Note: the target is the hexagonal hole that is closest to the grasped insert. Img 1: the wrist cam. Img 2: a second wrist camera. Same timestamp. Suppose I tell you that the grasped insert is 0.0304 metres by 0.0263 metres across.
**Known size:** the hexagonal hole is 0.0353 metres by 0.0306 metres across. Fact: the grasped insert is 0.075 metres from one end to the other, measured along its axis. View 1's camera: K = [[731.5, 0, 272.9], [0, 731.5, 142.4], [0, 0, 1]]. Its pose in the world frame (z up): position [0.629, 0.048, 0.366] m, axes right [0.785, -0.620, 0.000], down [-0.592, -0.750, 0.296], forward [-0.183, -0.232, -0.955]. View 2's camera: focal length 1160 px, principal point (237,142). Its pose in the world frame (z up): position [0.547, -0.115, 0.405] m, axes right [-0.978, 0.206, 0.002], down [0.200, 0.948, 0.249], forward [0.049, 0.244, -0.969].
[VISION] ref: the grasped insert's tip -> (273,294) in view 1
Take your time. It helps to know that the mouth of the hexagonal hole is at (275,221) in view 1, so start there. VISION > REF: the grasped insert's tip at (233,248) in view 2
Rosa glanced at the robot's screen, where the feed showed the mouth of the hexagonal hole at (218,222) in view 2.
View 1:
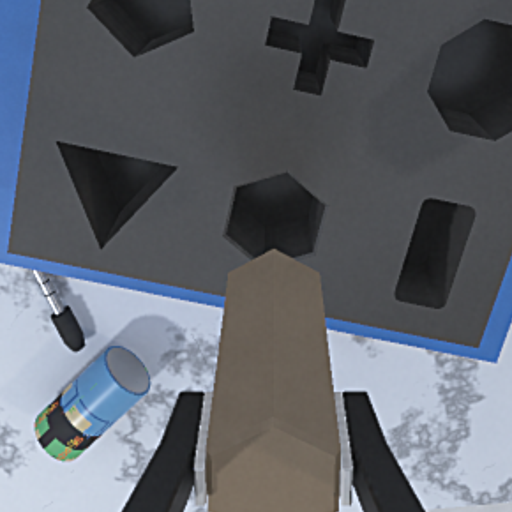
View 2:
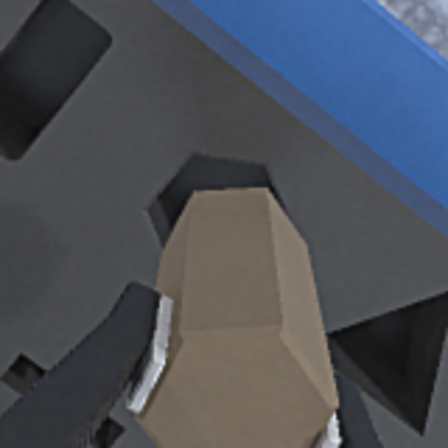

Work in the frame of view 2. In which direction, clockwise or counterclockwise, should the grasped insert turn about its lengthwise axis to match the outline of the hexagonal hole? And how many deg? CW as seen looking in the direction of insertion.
clockwise, 13 deg
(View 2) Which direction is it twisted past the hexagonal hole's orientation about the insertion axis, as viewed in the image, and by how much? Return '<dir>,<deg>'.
counterclockwise,13
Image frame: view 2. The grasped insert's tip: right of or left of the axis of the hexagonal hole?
right
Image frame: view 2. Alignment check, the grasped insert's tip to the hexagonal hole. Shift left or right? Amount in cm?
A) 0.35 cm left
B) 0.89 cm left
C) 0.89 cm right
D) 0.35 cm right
A
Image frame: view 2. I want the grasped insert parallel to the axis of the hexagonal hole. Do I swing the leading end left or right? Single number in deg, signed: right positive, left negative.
0
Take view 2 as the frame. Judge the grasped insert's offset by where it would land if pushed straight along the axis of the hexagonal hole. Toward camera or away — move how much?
6.4 mm away from the camera.
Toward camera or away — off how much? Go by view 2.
6.4 mm toward the camera.
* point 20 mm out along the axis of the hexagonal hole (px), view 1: (275,246)
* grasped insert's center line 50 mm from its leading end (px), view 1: (273,404)
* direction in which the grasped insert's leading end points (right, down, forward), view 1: [0.00, -0.31, 0.95]
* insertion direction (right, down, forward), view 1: [0.00, -0.30, 0.96]
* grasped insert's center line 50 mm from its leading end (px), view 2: (235,345)
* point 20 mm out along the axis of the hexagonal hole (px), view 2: (217,250)
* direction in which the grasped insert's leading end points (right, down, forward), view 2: [-0.01, -0.24, 0.97]
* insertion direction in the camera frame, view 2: [0.00, -0.25, 0.97]
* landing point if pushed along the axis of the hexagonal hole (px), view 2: (234,196)
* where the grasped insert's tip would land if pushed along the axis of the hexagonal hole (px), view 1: (273,241)
